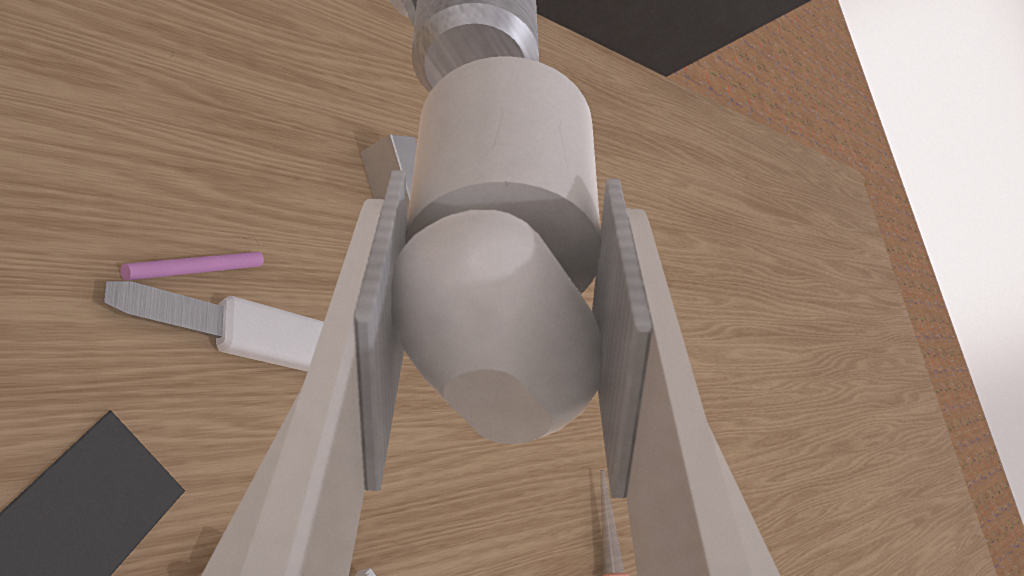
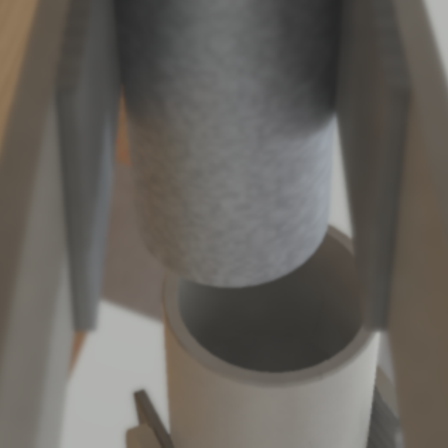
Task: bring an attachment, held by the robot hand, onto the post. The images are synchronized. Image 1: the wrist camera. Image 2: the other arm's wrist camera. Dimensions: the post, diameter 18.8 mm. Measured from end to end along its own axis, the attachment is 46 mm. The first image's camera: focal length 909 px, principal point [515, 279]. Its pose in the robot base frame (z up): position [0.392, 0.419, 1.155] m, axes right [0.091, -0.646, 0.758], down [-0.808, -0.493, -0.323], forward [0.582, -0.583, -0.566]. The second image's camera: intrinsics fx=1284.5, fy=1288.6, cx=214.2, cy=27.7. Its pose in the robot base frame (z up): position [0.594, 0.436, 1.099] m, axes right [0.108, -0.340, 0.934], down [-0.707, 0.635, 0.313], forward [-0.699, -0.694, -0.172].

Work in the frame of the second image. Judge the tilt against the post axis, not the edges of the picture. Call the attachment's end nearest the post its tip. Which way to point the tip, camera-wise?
Toward the camera.
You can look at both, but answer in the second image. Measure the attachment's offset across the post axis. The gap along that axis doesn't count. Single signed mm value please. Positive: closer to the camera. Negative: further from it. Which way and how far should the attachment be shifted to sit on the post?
2
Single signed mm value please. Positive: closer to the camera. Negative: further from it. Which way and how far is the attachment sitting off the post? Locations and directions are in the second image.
-2
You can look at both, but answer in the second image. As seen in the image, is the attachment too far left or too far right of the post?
Too far right
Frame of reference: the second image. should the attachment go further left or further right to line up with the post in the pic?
further left
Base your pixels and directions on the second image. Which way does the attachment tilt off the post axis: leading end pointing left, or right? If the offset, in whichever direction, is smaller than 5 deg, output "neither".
neither
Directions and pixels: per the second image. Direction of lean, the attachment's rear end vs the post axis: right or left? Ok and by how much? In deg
left, 0.7 deg
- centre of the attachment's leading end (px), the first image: [506, 128]
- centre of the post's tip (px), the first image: [475, 67]
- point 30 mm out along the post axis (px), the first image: [471, 212]
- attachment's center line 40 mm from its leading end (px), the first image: [500, 362]
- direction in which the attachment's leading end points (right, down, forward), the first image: [0.01, -0.74, 0.68]
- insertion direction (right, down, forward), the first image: [-0.01, -0.76, 0.65]
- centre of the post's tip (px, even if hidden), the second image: [232, 220]
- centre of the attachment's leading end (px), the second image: [272, 291]
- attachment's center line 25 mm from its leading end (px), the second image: [268, 426]
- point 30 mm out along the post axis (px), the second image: [235, 391]
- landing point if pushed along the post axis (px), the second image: [273, 206]
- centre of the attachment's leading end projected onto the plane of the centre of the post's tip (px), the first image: [505, 68]
